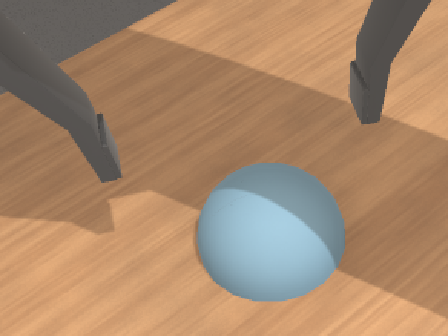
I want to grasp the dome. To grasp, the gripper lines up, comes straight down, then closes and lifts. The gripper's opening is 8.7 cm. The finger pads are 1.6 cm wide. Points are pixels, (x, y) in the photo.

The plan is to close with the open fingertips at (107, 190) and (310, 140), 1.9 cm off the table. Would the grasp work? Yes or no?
No
